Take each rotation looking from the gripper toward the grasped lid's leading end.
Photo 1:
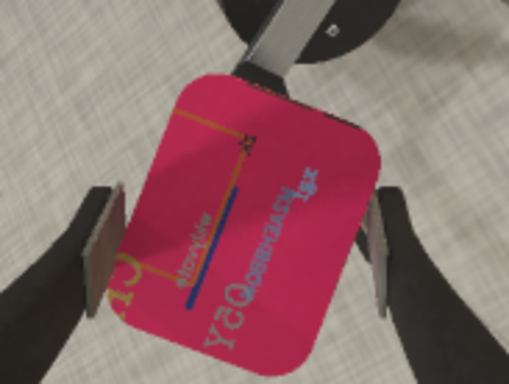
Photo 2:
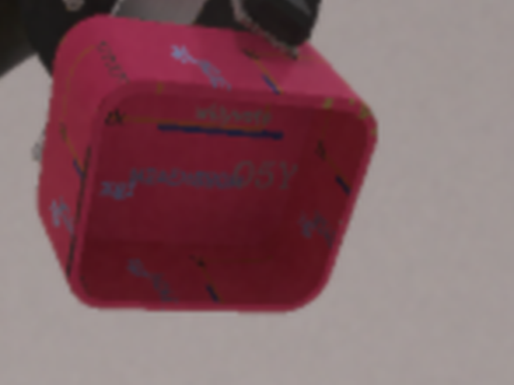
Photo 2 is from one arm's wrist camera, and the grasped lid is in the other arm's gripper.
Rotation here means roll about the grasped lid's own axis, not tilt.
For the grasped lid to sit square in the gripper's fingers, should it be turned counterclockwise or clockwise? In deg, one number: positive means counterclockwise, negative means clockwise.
21.2
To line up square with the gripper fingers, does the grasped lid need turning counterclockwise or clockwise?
Counterclockwise
